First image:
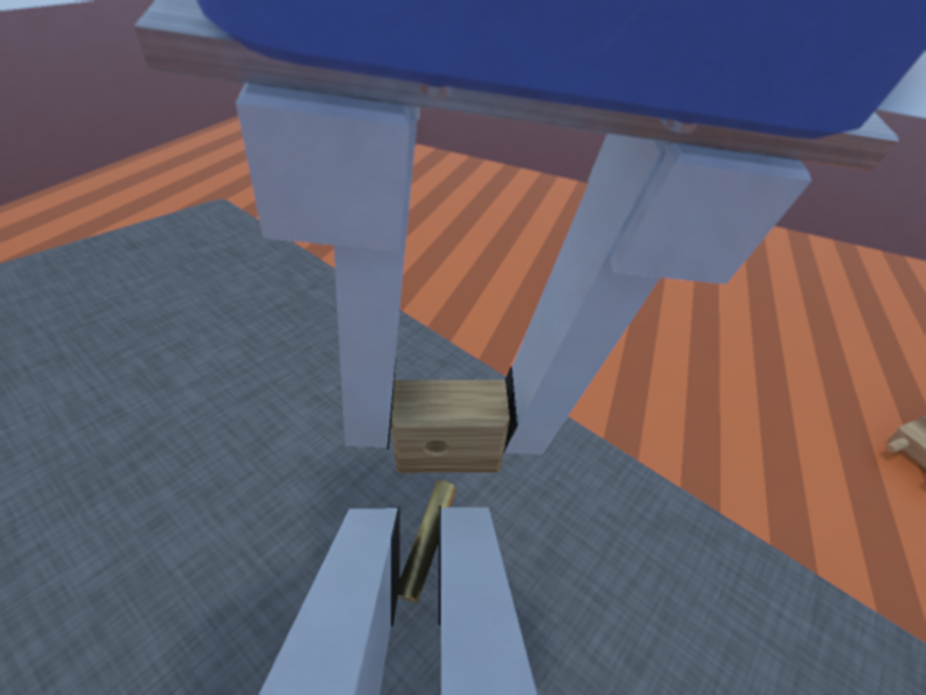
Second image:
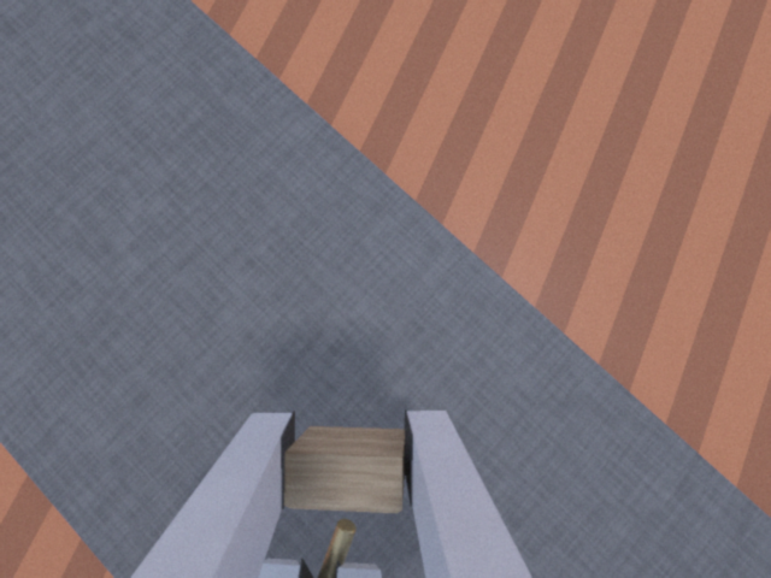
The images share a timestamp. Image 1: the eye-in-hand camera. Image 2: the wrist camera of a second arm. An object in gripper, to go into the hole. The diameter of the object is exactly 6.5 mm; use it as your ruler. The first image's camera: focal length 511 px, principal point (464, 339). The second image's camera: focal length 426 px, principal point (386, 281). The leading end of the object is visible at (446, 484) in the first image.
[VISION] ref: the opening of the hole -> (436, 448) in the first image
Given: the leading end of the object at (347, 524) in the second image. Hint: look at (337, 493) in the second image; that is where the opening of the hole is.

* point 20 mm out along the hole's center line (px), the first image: (436, 511)
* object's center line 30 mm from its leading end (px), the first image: (408, 592)
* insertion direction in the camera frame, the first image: [-0.03, -0.72, 0.70]
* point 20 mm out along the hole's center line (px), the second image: (335, 560)
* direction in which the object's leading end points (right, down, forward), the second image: [0.33, -0.94, -0.07]
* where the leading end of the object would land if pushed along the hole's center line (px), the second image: (347, 490)
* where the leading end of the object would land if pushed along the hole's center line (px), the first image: (446, 452)

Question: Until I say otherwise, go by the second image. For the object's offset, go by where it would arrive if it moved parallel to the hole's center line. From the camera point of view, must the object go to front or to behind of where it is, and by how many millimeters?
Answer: To front, 2 mm

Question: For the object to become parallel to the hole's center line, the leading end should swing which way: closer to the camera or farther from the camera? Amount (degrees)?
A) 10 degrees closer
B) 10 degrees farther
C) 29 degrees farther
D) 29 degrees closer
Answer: B

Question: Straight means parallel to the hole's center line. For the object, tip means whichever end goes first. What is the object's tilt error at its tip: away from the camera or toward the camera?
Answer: The tip is off by 10° toward the camera.

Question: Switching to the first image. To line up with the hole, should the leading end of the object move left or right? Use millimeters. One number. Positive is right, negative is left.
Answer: -3

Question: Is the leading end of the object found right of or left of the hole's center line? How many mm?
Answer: right, 3 mm
